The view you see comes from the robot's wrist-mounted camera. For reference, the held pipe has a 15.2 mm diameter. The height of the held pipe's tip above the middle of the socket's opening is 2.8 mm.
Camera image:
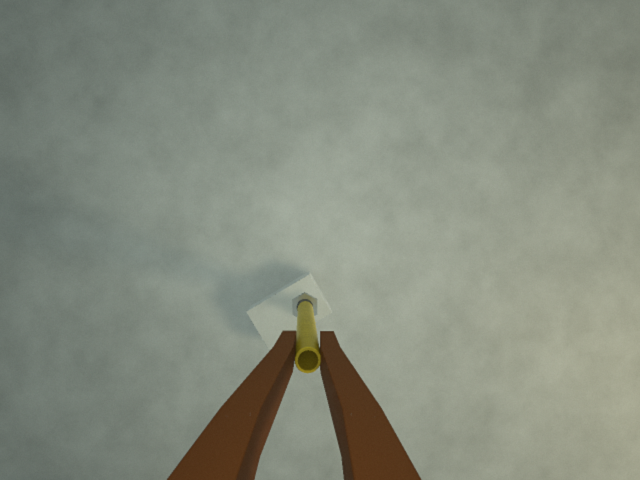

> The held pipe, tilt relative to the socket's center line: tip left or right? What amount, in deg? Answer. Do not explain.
2 degrees left

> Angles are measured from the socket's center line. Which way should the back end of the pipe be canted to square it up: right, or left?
It should be canted left.
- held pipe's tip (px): [305, 308]
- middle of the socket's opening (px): [304, 307]
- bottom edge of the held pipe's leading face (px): [305, 316]
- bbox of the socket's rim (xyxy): [297, 299, 312, 314]
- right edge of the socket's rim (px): [312, 307]
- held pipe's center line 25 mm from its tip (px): [305, 316]
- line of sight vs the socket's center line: 14 degrees
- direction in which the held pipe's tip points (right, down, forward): [-0.07, -0.01, 1.00]
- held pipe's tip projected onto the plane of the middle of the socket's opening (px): [305, 308]
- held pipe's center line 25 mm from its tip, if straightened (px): [304, 316]
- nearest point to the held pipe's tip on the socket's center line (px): [304, 308]
